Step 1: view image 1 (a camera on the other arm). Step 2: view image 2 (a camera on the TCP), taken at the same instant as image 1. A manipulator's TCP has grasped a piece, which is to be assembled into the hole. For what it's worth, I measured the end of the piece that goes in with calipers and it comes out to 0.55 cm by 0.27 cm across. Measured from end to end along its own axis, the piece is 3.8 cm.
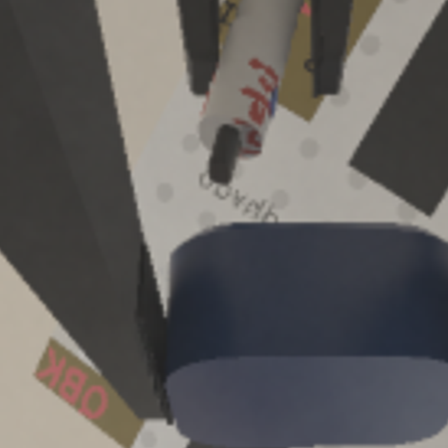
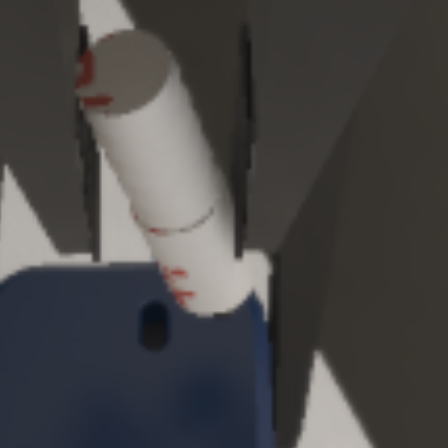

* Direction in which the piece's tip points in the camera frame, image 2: [0.21, 0.38, 0.90]
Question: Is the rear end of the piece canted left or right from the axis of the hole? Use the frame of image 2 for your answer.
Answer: Left
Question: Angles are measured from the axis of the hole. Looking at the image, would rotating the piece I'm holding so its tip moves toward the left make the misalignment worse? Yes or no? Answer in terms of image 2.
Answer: No
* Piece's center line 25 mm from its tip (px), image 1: (267, 15)
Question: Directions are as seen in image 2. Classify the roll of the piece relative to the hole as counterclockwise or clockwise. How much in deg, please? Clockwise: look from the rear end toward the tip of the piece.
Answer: Clockwise, 1°
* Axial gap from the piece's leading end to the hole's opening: 12 mm
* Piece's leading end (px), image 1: (219, 173)
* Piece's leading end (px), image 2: (223, 294)
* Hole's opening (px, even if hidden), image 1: (280, 250)
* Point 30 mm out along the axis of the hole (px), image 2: (148, 173)
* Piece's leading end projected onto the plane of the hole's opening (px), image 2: (220, 344)
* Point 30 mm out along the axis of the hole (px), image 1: (277, 38)
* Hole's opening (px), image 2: (154, 324)
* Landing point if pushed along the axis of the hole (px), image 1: (218, 261)
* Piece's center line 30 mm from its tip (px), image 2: (147, 126)
